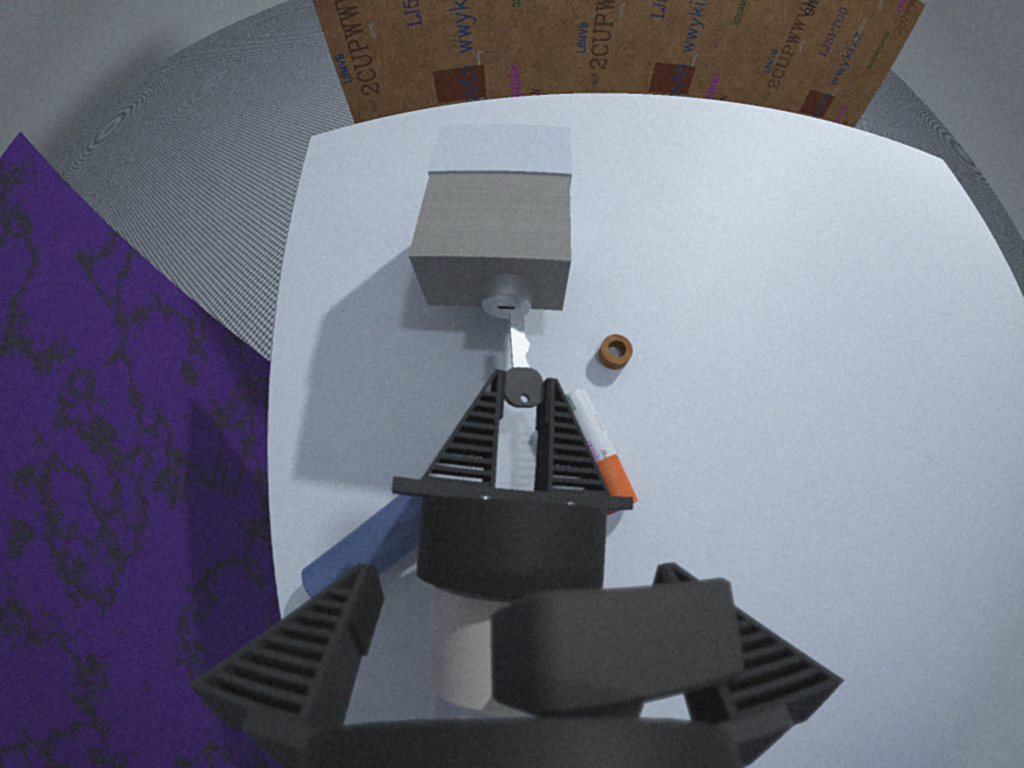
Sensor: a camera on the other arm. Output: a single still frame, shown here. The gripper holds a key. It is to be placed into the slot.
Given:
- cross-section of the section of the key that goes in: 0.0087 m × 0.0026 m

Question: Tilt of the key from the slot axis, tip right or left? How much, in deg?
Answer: 7° left
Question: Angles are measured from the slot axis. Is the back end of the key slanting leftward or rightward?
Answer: It slants rightward.
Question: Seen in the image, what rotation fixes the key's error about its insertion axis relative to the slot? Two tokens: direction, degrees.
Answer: anticlockwise 17
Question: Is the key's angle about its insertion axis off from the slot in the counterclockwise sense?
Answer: No.
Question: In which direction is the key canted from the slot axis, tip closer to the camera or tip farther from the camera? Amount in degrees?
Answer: 1° farther
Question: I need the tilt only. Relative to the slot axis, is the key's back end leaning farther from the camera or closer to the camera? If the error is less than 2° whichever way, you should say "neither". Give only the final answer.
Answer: neither
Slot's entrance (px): [506, 307]
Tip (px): [517, 309]
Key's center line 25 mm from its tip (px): [520, 355]
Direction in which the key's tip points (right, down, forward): [-0.06, -0.94, 0.34]
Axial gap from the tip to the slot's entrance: 2.0 mm
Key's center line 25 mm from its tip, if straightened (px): [514, 355]
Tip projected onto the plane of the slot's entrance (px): [517, 305]
